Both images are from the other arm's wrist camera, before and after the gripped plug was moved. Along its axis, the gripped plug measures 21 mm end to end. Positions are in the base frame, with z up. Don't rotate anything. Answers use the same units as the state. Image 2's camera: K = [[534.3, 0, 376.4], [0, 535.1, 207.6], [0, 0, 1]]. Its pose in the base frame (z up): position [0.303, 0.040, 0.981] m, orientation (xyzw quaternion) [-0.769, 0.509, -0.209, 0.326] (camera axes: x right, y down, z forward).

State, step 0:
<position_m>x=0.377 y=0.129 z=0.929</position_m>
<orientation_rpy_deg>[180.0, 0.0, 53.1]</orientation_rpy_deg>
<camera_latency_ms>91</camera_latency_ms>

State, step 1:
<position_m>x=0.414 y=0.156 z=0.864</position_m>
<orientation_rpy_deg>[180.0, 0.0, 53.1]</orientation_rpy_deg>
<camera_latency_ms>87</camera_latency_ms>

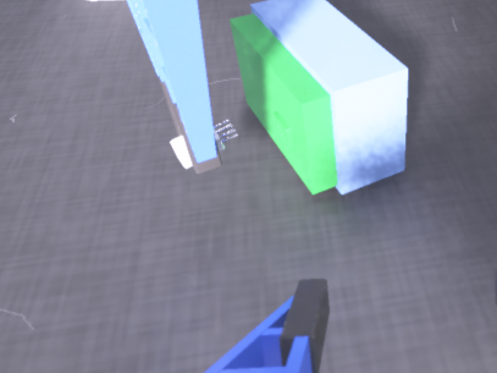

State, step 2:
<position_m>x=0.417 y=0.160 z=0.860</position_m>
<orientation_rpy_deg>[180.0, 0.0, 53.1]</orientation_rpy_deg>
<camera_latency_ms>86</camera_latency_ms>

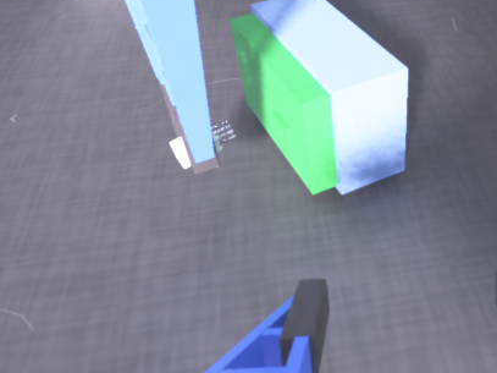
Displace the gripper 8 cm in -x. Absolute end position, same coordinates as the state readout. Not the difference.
x=0.337 y=0.160 z=0.860

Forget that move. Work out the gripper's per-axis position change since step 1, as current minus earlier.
x=0.003 y=0.004 z=-0.004
